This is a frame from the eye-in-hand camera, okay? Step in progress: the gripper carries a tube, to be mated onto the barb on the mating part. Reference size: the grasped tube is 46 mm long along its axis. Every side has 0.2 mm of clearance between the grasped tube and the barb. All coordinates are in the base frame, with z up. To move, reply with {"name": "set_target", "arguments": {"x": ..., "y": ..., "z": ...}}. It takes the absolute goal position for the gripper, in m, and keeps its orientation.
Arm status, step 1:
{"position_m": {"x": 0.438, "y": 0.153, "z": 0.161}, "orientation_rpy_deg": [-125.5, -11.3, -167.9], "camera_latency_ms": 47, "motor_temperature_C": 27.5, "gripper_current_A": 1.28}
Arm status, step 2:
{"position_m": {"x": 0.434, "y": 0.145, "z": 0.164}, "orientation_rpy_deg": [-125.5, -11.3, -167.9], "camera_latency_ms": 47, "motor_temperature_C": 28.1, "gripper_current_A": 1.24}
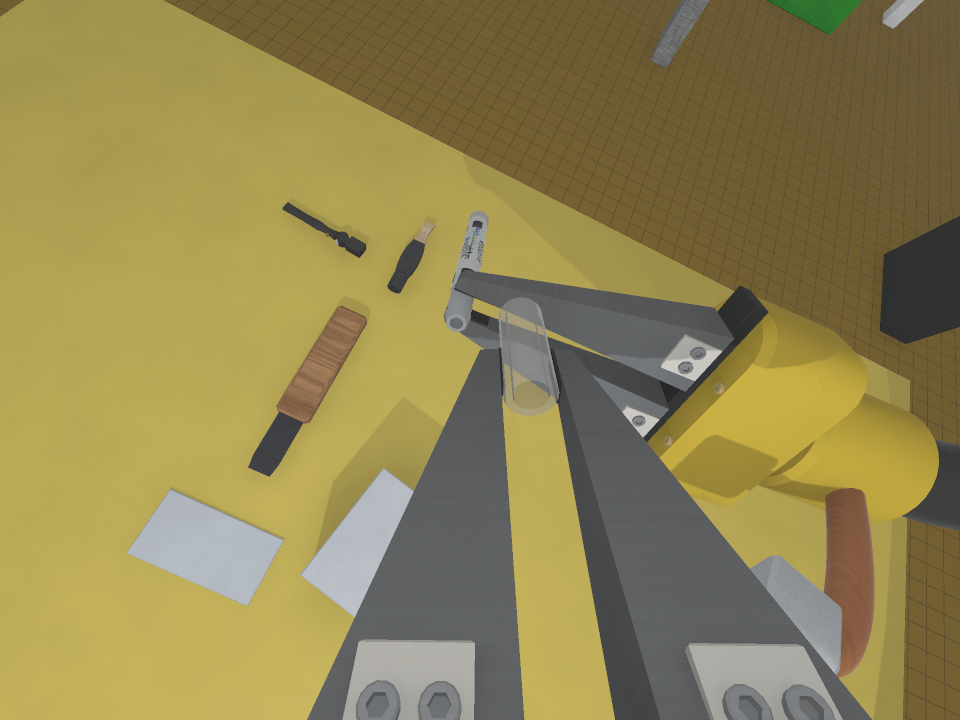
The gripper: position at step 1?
{"x": 0.438, "y": 0.153, "z": 0.161}
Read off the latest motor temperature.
28.1 C
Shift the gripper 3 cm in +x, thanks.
{"name": "set_target", "arguments": {"x": 0.464, "y": 0.145, "z": 0.164}}
